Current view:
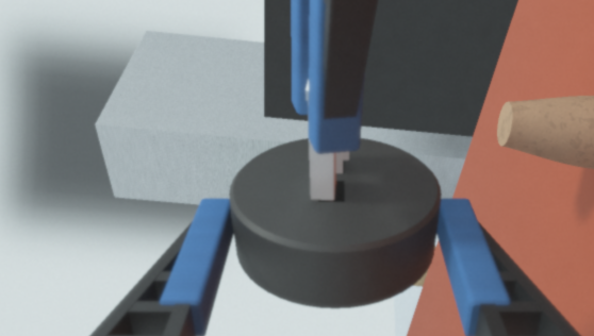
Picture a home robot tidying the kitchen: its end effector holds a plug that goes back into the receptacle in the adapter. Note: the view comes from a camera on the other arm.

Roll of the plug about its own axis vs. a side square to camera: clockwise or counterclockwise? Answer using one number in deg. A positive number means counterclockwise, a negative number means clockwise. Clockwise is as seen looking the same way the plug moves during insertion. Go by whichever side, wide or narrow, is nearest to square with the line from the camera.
-4.6

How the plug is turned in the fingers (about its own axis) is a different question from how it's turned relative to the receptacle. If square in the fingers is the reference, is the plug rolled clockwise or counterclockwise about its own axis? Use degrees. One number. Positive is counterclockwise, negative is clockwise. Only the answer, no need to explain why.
-17.4

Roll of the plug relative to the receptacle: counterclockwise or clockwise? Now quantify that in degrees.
3.2 degrees clockwise

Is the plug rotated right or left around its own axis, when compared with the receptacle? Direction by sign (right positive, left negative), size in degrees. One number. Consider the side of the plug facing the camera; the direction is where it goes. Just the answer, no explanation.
-3.2

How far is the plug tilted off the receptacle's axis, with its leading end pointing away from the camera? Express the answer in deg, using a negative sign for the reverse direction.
0.0
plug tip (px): (323, 190)
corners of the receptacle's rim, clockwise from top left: (319, 180), (344, 180), (345, 201), (318, 201)
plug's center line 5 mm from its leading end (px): (323, 171)
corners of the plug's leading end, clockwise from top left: (313, 180), (335, 181), (333, 201), (310, 200)
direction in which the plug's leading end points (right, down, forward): [0.00, 0.82, 0.58]

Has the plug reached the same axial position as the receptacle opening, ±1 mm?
yes
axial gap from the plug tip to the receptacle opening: 0.2 mm
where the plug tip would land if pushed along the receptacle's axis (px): (323, 191)
